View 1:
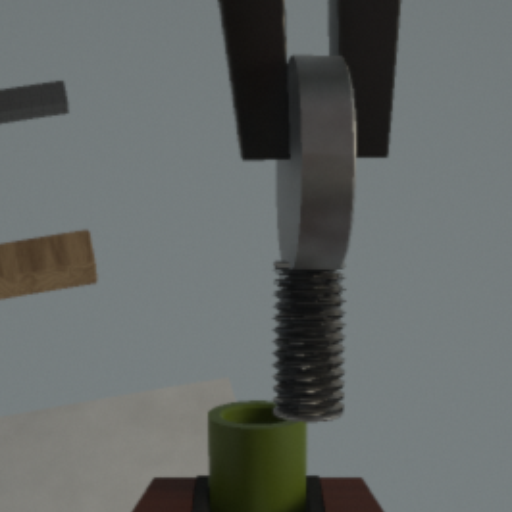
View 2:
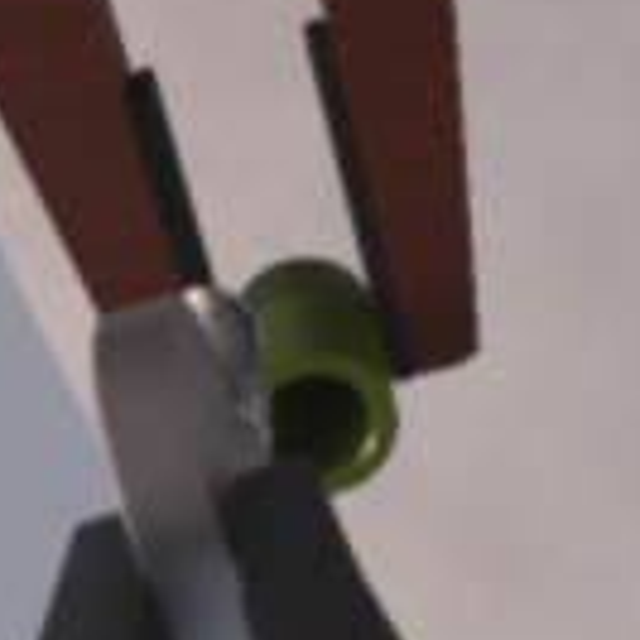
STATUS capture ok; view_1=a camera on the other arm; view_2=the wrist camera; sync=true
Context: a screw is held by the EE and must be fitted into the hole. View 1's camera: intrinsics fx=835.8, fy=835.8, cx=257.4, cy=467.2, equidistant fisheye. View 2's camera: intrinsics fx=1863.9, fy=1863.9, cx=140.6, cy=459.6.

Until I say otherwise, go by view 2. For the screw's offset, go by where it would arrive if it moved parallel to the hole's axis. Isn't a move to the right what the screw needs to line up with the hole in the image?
Yes
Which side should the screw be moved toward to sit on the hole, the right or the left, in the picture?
right
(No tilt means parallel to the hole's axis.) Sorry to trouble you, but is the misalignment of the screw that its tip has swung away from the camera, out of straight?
No
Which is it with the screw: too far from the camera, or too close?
Too close to the camera, 12.4 mm.
